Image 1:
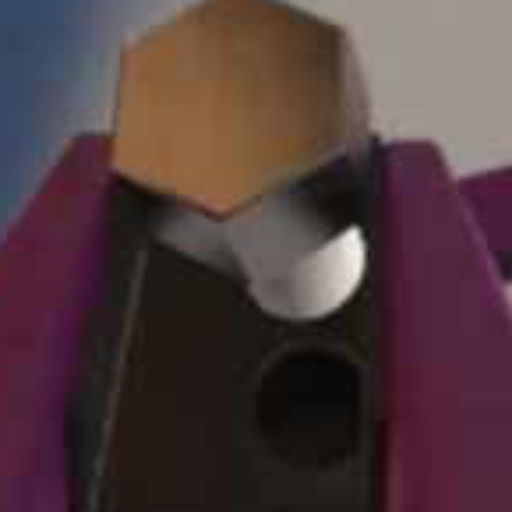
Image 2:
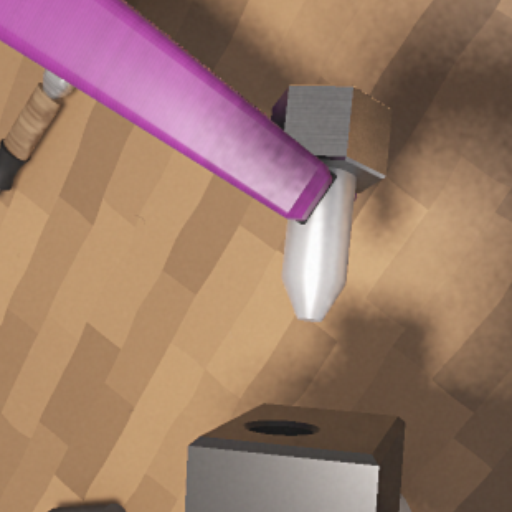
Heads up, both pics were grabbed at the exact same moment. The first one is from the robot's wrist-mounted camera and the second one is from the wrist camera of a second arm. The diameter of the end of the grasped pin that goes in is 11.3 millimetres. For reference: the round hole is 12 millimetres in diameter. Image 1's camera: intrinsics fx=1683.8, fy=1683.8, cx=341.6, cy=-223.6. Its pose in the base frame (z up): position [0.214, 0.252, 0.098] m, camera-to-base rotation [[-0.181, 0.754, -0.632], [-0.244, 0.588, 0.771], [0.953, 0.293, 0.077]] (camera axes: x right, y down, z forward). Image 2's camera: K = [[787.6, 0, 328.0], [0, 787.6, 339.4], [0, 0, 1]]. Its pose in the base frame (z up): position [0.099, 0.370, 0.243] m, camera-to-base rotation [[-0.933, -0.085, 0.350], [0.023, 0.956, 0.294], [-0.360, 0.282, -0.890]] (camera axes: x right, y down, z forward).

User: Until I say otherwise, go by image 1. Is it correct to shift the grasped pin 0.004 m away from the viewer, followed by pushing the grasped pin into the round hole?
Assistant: Not yet. That move goes the wrong way. Tilt the grasped pin's tail end 11° to the right, pivoting on its tip. Shift the grasped pin 0.004 m toward the viewer. Then slide it straight in.
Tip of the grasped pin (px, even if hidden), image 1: (316, 289)
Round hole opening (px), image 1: (312, 401)
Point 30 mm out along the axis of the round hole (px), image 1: (313, 282)
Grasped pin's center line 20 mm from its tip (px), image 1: (275, 196)
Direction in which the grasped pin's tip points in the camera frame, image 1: [0.17, 0.63, 0.75]
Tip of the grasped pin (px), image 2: (309, 320)
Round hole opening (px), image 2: (281, 427)
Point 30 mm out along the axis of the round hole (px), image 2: (291, 255)
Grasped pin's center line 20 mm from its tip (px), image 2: (321, 207)
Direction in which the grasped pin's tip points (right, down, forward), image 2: [-0.10, 0.99, -0.10]
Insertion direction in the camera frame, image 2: [-0.06, 0.99, 0.08]
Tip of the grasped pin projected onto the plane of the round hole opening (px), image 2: (303, 429)
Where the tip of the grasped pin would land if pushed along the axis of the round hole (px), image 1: (315, 364)
